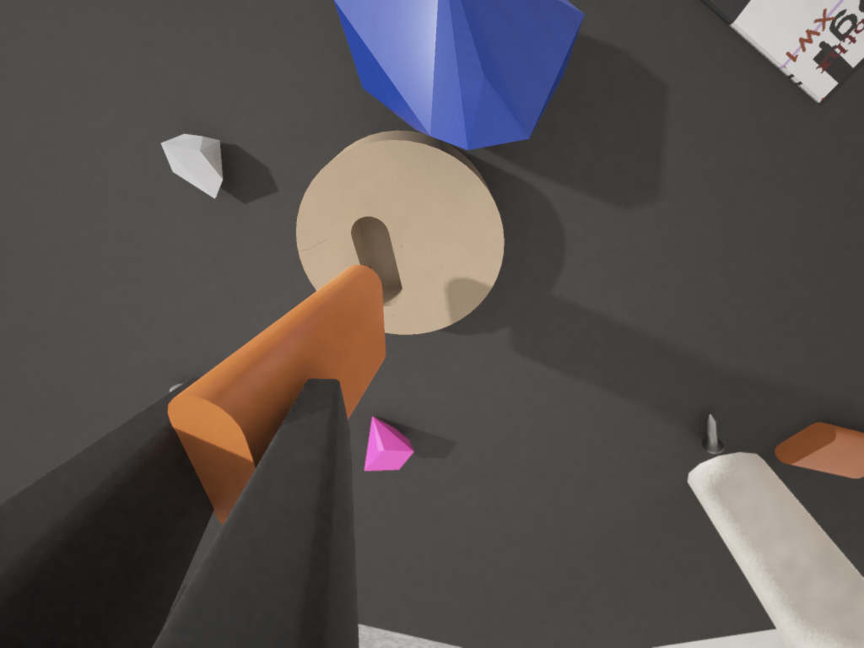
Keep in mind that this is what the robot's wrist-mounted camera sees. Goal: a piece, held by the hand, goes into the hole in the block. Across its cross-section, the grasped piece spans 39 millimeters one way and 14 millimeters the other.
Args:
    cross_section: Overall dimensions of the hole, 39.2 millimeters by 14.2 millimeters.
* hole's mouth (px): (378, 265)
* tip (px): (364, 319)
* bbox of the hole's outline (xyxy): [351, 216, 403, 306]
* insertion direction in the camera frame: [0.00, -0.60, 0.80]
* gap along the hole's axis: 26.1 mm
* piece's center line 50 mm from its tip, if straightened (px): (329, 451)
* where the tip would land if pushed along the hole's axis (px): (375, 281)

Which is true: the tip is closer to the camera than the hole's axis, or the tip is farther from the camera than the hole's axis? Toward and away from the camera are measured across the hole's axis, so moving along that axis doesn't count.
farther

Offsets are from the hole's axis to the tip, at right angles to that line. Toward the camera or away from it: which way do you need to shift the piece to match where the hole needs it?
Toward

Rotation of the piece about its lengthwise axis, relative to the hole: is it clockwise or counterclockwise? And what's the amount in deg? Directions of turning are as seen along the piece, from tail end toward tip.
clockwise, 9°

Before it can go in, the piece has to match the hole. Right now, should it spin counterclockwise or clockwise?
counterclockwise

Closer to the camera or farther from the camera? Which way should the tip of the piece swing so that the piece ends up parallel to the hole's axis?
closer

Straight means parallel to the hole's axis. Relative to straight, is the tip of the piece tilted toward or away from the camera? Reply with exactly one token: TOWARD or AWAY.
AWAY

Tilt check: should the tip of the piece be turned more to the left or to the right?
left

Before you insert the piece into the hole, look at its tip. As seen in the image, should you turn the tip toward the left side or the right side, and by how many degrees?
The left side, 14 degrees
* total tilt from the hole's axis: 15°
